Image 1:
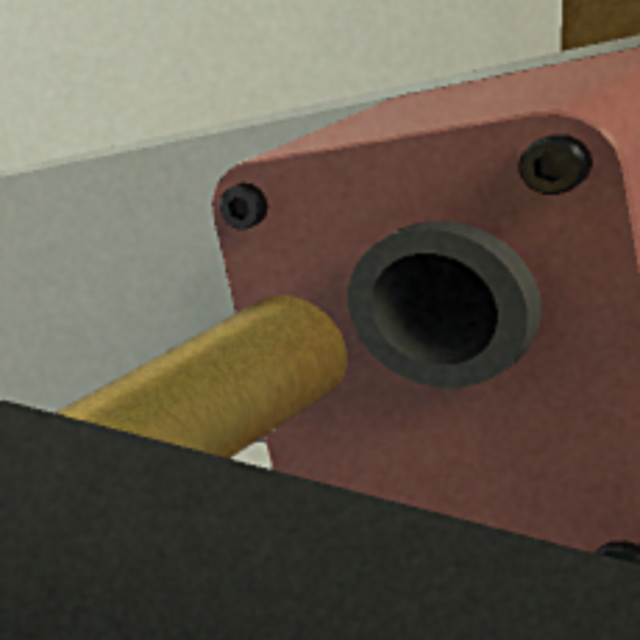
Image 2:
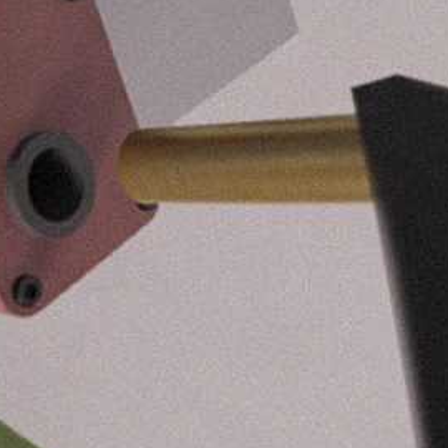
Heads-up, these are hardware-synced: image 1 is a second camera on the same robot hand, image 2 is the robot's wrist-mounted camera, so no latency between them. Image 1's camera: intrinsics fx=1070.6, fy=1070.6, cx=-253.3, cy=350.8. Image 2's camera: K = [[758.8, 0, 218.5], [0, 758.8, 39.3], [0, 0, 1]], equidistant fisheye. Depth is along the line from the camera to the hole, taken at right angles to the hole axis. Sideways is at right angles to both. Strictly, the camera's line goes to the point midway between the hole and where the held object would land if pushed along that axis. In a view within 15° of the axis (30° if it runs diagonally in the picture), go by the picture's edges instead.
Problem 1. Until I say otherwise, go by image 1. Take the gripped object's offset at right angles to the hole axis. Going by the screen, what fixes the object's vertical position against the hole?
Bring it lower

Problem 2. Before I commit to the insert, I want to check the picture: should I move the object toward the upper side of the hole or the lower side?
Move it toward the lower side in the picture.

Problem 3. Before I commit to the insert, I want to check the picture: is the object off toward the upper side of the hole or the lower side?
It's off toward the upper side in the picture.

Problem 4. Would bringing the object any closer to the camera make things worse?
No

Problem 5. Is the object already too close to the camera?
No

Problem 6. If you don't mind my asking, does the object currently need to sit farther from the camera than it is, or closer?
closer
